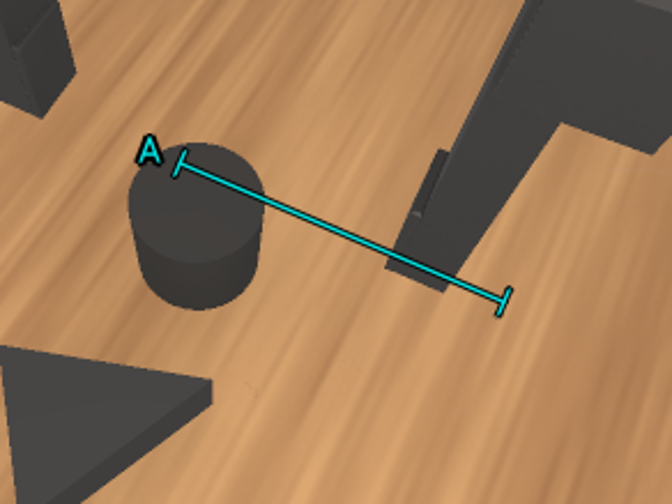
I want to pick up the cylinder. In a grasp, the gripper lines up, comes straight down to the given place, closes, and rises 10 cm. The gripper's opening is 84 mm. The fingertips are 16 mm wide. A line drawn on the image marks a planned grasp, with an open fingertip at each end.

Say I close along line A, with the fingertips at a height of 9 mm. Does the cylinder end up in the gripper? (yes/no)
no
